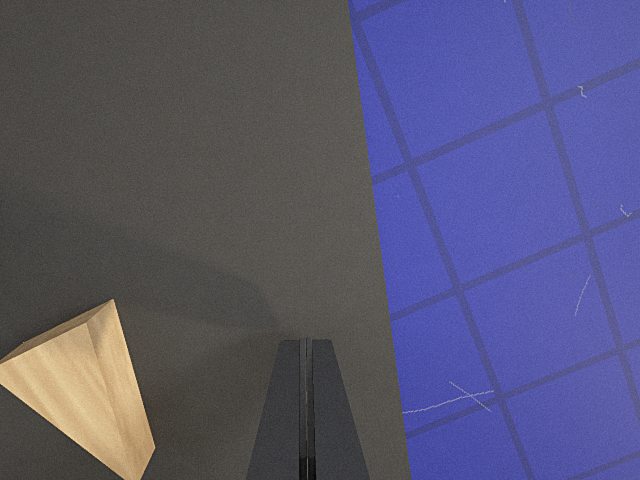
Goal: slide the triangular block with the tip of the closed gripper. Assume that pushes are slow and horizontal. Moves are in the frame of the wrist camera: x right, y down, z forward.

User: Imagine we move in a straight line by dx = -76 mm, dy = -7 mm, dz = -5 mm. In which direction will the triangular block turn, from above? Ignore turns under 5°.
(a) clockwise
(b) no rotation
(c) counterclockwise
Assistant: c

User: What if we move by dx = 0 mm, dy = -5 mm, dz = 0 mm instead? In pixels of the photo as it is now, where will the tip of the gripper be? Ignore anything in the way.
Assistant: (305, 335)

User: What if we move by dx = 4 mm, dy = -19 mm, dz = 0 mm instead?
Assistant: (319, 289)

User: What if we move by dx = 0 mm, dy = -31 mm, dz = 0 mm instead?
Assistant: (305, 253)

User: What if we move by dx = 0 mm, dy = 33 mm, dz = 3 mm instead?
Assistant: (305, 450)
